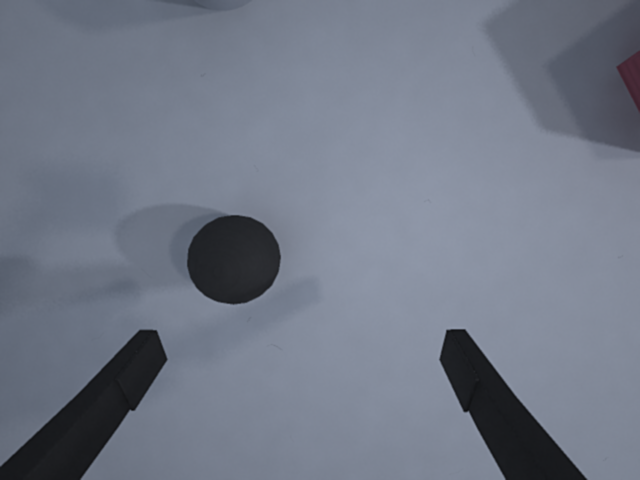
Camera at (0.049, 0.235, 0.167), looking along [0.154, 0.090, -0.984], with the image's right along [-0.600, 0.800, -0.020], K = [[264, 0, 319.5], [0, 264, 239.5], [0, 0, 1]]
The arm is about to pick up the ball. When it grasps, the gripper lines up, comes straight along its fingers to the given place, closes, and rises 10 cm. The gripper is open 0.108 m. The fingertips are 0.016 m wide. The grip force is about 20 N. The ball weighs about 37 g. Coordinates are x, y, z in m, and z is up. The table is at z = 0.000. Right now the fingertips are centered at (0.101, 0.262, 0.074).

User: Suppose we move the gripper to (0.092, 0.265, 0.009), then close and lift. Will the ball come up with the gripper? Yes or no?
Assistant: No

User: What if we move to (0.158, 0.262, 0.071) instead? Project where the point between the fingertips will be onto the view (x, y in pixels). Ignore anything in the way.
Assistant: (223, 437)

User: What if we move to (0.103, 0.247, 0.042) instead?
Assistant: (279, 294)
